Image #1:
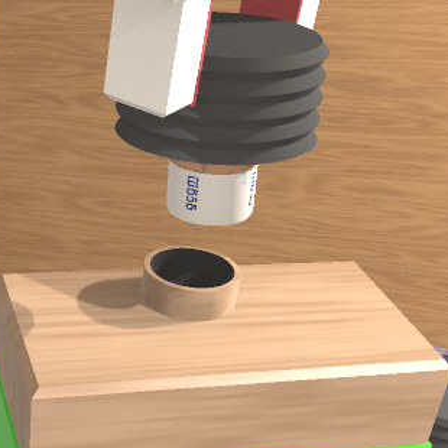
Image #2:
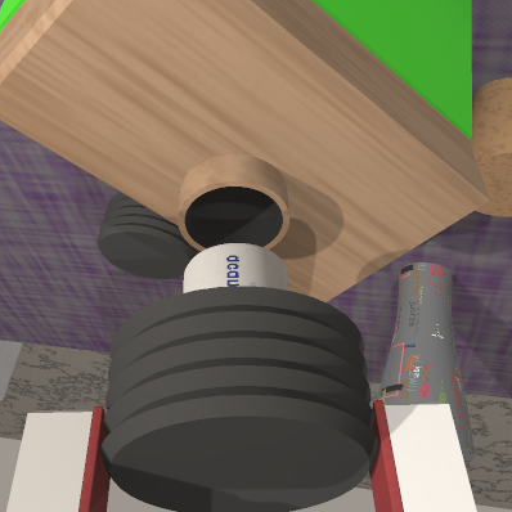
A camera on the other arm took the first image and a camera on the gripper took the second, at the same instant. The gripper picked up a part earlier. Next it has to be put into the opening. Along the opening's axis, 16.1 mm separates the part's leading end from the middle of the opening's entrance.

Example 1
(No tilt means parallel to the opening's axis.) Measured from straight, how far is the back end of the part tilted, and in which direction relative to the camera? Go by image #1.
2°, away from the camera
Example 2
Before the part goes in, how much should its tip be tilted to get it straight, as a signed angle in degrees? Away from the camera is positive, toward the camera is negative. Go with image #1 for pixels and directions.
+2°
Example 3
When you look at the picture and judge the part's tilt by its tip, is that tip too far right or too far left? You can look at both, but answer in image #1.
The tip is too far right.
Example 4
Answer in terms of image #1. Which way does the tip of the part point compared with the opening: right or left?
Right
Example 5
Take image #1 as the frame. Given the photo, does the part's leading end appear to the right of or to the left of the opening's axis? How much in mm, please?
2 mm right
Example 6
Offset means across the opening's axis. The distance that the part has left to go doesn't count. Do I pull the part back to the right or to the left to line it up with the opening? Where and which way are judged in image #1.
left
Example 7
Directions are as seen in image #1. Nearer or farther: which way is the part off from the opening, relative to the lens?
Nearer
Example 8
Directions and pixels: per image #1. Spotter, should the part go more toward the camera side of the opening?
No
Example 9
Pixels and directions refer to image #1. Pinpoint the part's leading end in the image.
[209, 209]
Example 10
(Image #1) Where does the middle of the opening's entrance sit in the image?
[192, 267]
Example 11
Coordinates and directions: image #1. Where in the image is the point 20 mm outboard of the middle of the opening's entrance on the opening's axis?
[203, 190]
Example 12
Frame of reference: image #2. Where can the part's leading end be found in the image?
[235, 273]
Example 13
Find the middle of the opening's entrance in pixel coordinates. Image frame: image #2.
[233, 221]
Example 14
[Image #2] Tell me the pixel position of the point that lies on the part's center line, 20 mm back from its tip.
[237, 364]
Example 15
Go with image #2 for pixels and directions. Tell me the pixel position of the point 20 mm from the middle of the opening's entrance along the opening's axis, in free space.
[235, 296]
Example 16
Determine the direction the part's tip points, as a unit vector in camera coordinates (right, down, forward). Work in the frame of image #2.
[-0.02, -0.75, 0.66]
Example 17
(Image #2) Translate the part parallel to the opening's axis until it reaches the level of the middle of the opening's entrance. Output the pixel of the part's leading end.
[234, 214]
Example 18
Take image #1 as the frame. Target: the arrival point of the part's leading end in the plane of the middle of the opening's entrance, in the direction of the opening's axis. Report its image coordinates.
[200, 270]
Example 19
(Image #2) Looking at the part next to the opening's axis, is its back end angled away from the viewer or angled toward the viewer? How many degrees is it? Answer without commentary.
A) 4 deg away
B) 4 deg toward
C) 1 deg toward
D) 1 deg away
A
